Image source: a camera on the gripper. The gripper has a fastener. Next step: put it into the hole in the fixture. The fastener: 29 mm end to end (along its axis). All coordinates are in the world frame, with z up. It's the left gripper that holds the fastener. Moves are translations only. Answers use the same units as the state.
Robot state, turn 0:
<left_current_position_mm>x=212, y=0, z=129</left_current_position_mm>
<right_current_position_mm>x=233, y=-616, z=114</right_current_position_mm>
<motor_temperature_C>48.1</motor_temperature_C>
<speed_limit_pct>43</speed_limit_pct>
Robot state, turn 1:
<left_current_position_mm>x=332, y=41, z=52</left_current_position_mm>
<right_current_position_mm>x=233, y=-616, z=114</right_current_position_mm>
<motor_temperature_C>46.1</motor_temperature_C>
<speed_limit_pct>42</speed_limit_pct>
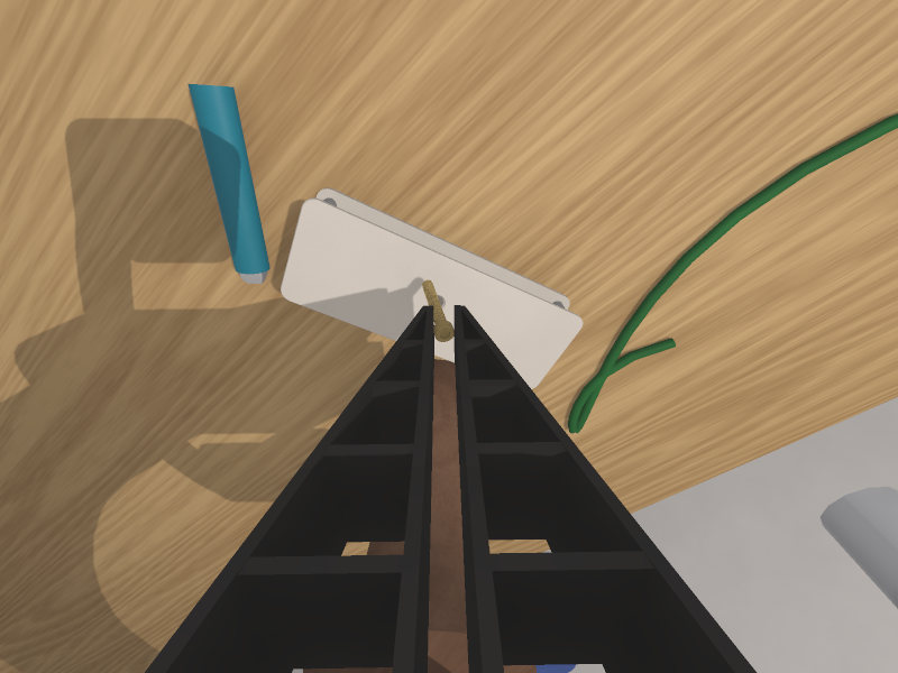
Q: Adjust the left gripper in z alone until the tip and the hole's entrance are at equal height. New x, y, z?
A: x=332, y=41, z=46
